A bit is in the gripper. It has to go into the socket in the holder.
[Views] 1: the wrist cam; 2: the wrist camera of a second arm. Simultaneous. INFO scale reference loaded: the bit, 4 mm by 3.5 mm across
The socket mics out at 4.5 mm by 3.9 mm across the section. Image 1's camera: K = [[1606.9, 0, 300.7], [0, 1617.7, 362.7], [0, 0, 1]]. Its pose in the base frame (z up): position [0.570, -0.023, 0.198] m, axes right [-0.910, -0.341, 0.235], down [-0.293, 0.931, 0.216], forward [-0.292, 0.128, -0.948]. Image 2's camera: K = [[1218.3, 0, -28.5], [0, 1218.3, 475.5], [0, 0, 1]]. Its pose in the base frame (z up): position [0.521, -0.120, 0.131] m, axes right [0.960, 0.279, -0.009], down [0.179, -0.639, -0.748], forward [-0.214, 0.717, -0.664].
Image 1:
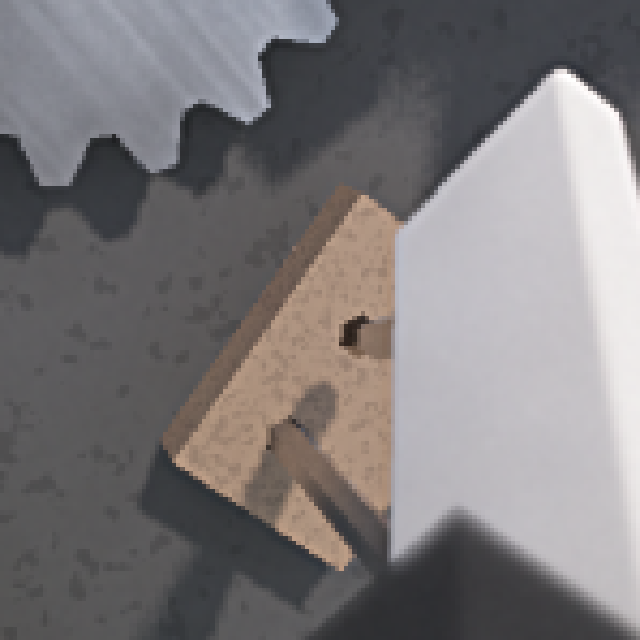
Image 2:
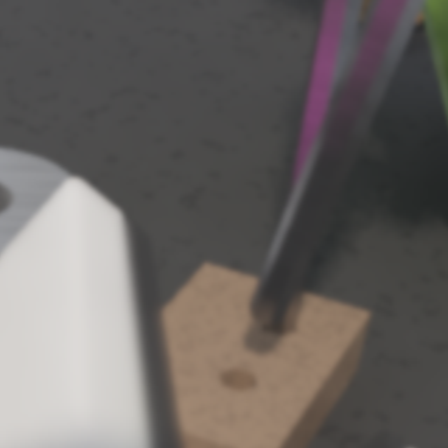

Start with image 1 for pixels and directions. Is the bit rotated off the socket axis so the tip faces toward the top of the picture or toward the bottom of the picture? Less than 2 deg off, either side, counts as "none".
down
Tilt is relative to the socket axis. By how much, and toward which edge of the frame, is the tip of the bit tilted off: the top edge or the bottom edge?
13.9° toward the bottom edge
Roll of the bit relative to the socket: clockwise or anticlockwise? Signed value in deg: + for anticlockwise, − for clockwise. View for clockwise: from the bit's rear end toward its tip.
0.0
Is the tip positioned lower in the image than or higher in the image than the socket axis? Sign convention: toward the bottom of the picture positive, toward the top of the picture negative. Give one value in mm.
-1.8
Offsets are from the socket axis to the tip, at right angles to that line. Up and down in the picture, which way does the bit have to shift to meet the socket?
Down
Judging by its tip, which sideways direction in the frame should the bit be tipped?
Left
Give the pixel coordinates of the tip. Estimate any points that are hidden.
(377, 339)
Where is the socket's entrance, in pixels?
(360, 336)
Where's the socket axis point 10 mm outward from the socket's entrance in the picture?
(389, 358)
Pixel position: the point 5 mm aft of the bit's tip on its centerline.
(388, 337)
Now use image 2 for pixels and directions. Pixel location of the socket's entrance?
(238, 379)
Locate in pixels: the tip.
(265, 313)
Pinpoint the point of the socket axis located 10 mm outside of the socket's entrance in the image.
(250, 303)
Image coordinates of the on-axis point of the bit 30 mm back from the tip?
(366, 74)
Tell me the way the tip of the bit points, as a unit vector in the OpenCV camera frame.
[-0.09, 0.57, 0.82]
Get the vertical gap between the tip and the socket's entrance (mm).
9.9 mm
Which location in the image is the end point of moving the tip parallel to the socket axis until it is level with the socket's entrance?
(251, 388)
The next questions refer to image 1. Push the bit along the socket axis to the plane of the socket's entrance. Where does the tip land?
(349, 318)
